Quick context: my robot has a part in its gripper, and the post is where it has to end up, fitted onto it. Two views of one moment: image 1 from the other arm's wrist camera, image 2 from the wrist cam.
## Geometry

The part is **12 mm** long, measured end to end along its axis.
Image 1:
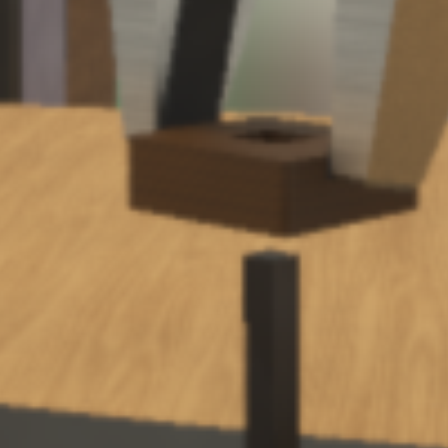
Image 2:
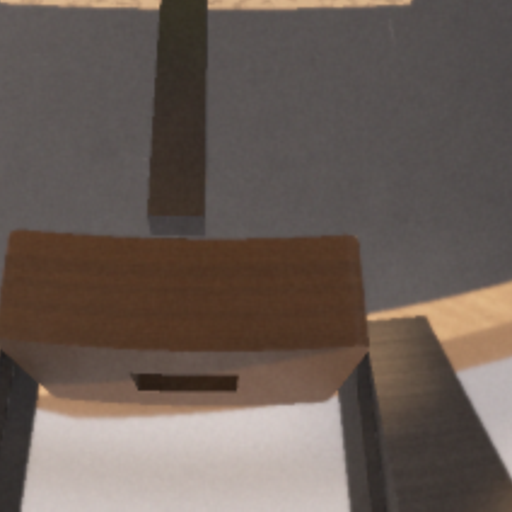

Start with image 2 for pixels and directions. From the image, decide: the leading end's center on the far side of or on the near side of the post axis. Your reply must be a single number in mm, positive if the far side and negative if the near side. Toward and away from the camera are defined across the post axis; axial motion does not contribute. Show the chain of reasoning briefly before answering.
Image 2: leading end at (187, 288), post at (176, 226)
Image 1: leading end at (273, 209), post at (271, 254)
Let g be the gap along the axis, d the offset away from image 2's camera, and s the offset to the right in image 2
s ≈ 1.4 mm
In image 2 it looks 7.4 mm out along the axis: 0.93 g + 0.37 d = 7.4
In image 1 it looks 0.3 mm across the axis (right is positive): -0.68 d + 0.73 s = 0.3
Solving: g = 7.5 mm, d = 1.1 mm
Final answer: 1.1
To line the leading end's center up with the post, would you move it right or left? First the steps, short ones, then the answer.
Leading end at (187, 288), post at (176, 226)
Gap along the axis ≈ 7.5 mm
Pushed straight on, it lands at (188, 229)
Its miss has a component of 12.0 px right
Scale that way ≈ 8.66 px/mm
Offset = 12.0 / 8.66 = 1.4 mm
Final answer: left
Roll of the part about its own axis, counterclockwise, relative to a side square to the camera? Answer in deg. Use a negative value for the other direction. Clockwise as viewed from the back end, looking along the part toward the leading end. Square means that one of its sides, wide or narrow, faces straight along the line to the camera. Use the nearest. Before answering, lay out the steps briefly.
Across its leading end, its midline runs from (38, 280) to (338, 285)
Square to the camera, that would run from (37, 278) to (337, 286)
So it's rolled about 2° counterclockwise
Final answer: 2
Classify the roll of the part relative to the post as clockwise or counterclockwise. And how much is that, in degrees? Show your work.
Across its leading end, its midline runs from (38, 280) to (338, 285)
Matched to the post, that would run from (38, 280) to (338, 285)
So it's rolled about 0°
Final answer: 0°
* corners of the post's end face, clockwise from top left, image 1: (242, 254), (269, 248), (299, 254), (273, 260)
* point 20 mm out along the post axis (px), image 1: (272, 129)
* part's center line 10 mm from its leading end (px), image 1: (274, 146)
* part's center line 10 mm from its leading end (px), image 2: (185, 371)
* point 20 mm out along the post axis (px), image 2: (172, 390)
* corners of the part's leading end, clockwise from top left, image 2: (5, 226), (361, 232), (321, 321), (63, 318)
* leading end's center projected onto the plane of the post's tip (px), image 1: (273, 256)
